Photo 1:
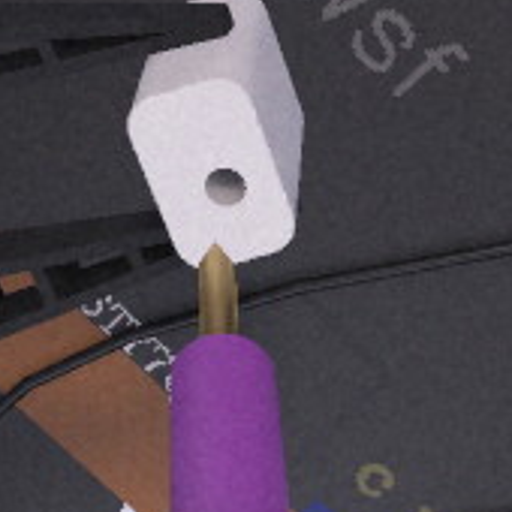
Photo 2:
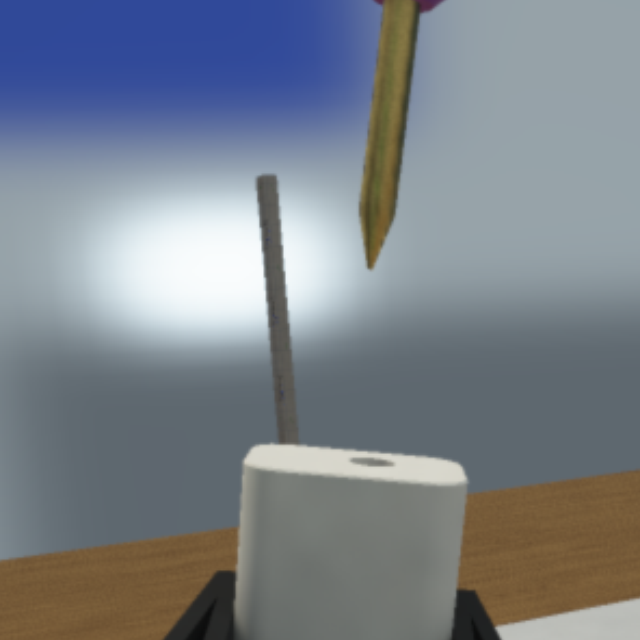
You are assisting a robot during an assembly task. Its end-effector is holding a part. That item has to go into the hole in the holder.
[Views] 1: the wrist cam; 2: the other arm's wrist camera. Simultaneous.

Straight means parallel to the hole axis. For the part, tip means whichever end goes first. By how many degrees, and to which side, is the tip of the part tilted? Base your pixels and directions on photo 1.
6° to the left
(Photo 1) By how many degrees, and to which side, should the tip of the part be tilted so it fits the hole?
6° to the right
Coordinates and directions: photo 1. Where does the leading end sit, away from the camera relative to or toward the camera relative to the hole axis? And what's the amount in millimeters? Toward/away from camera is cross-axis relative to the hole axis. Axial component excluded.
toward, 2.4 mm
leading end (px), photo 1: [214, 244]
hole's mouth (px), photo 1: [225, 187]
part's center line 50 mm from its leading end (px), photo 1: [228, 482]
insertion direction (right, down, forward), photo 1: [-0.03, -0.55, 0.84]
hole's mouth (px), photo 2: [372, 462]
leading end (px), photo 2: [369, 269]
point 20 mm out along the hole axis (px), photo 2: [387, 289]
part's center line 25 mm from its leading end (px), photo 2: [397, 41]
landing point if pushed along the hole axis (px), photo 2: [354, 458]
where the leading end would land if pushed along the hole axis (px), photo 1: [227, 170]
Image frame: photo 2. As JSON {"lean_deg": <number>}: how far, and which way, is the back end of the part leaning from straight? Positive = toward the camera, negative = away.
{"lean_deg": -5}
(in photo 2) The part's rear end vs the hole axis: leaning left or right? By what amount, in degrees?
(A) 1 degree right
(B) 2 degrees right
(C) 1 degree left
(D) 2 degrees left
B
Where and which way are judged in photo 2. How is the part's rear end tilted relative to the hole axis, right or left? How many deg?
right, 2 degrees
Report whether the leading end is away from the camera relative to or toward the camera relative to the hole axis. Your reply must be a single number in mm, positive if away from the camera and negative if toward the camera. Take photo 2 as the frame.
1.1
